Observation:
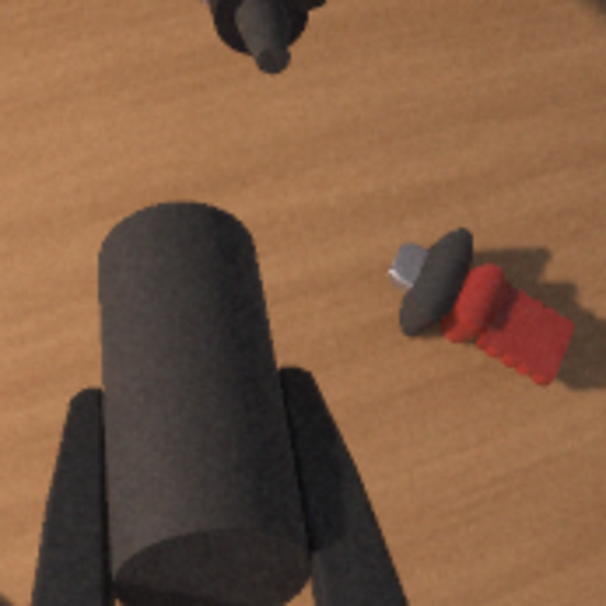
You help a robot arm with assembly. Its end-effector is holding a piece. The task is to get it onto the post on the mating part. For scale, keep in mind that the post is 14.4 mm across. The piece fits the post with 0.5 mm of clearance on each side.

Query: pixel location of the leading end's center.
(177, 259)

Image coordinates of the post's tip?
(273, 60)

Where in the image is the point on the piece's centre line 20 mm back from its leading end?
(191, 387)

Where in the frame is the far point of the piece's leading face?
(189, 312)

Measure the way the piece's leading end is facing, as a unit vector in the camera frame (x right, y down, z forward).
[-0.07, -0.82, 0.57]

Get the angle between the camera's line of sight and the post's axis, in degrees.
34

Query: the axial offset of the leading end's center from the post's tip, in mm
22.8

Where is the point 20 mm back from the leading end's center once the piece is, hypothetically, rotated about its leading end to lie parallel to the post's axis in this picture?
(191, 387)

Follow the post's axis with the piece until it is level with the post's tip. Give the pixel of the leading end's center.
(164, 144)

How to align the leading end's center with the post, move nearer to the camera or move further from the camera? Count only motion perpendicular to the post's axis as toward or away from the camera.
Nearer

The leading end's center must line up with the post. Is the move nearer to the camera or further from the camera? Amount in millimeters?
10.5 mm nearer

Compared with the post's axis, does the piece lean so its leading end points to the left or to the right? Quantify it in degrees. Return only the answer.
0°
